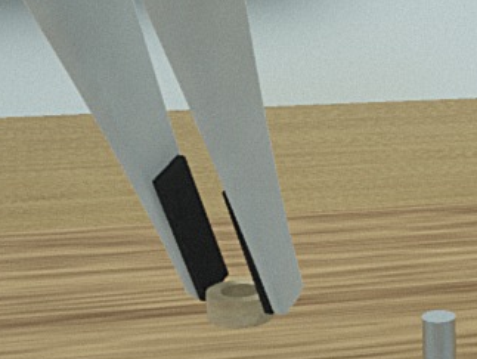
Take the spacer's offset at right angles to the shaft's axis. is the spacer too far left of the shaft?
yes
